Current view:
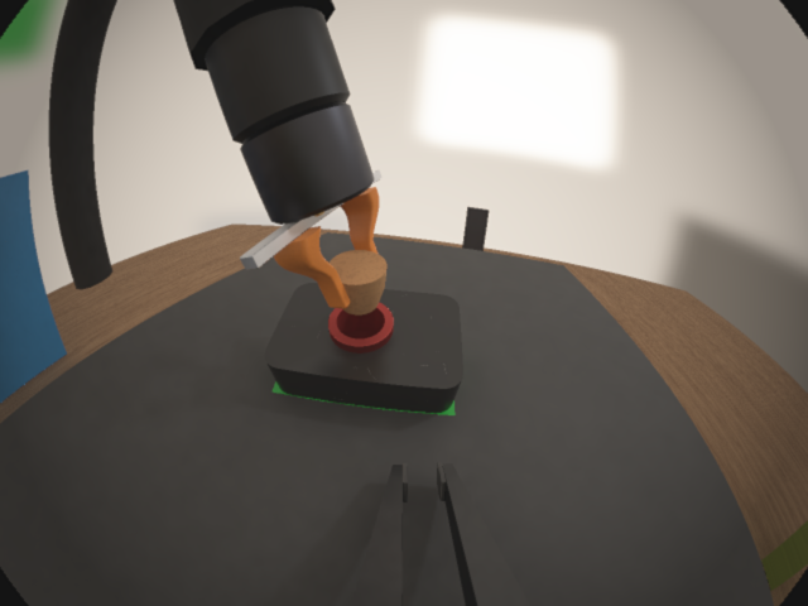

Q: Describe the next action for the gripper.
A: It's lined up and straight, so push it straight in.
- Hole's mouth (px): (360, 320)
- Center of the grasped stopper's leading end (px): (359, 301)
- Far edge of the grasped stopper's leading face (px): (358, 288)
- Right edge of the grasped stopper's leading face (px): (378, 299)
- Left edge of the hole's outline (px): (336, 321)
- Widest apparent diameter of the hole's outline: 49 px
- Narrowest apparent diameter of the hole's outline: 35 px
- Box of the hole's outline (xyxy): [336, 303, 384, 339]
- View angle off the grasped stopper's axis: 48°
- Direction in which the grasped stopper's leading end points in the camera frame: [-0.05, 0.73, 0.68]
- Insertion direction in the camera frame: [-0.05, 0.73, 0.68]
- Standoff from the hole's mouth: 16.3 mm
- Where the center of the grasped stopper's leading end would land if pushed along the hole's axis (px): (360, 320)
